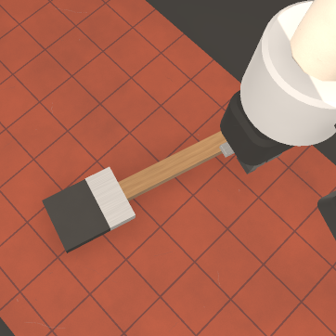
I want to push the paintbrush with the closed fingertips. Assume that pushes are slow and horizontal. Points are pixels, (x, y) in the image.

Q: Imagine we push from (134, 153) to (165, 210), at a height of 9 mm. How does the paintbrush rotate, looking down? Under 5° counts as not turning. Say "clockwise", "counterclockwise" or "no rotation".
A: clockwise
